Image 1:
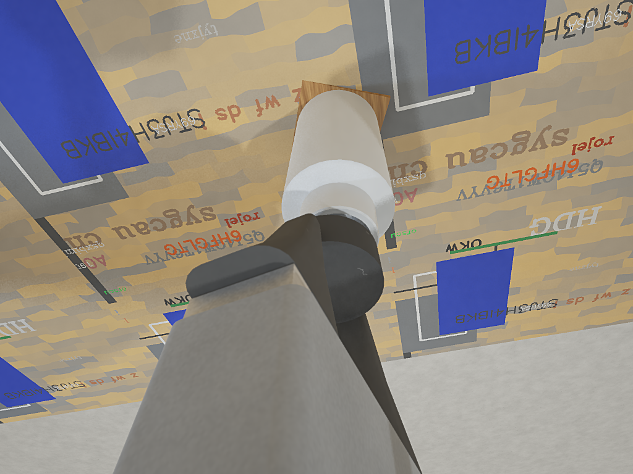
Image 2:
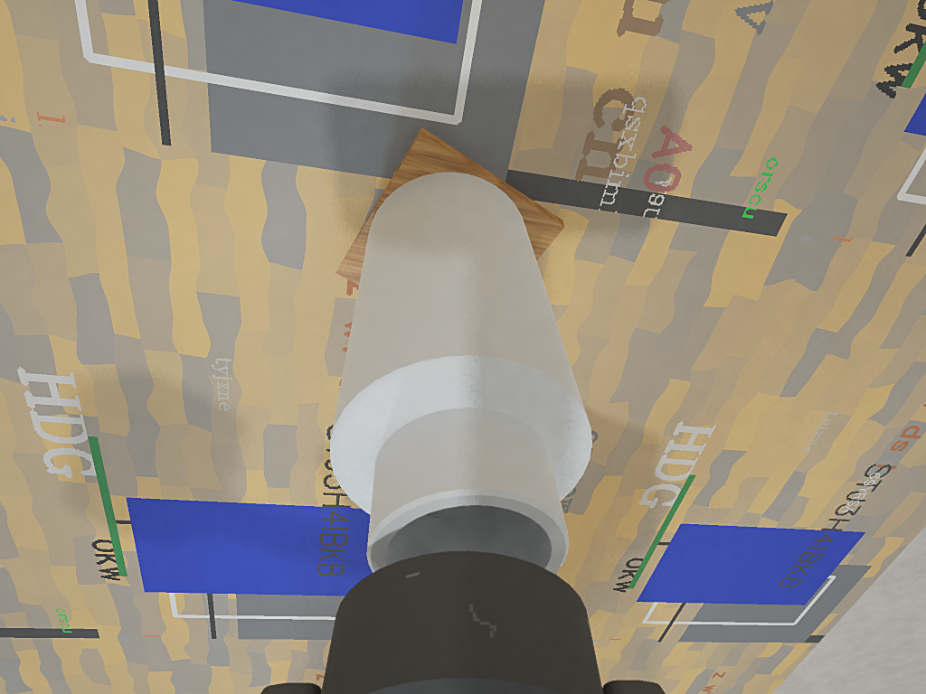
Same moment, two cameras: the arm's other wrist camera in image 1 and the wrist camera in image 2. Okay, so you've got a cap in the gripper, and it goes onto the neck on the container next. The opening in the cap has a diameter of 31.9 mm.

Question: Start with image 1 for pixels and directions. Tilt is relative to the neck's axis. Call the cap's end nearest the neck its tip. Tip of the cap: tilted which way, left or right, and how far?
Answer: 2.3° to the left
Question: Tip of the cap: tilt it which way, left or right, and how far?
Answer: 2.3° to the right
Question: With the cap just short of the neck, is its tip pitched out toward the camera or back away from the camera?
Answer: Back away from the camera
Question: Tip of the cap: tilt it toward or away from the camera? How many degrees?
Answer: Toward, 3.8°
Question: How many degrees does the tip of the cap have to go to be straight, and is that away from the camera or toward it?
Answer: 3.8°, toward the camera
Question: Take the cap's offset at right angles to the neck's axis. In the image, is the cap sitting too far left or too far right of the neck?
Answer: Left
